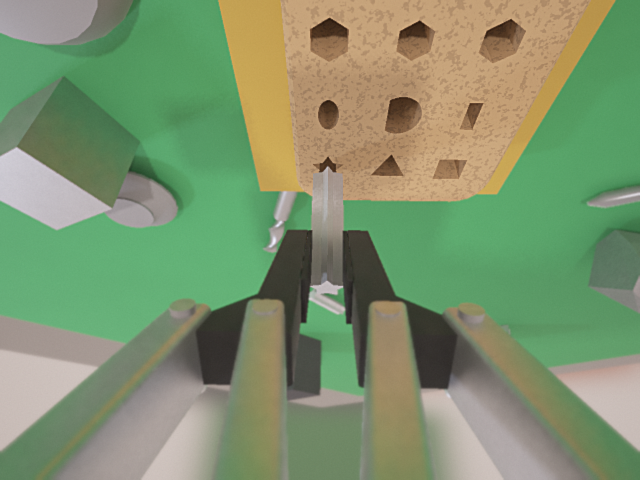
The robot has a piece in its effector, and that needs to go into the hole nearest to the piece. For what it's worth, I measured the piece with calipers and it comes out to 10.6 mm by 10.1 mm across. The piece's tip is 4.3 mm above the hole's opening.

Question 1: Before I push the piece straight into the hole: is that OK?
Yes. It's lined up and straight, so push it straight in.
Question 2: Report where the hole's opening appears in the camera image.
(327,168)
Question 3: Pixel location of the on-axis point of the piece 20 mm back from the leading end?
(327,222)
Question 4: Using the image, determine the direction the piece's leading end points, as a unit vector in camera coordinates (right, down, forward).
[0.01, -0.86, 0.51]
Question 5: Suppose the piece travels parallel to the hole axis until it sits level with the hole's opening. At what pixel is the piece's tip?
(328,168)
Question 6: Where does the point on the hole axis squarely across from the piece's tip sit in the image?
(327,176)
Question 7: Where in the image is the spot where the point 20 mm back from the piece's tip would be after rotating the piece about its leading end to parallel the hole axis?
(327,221)
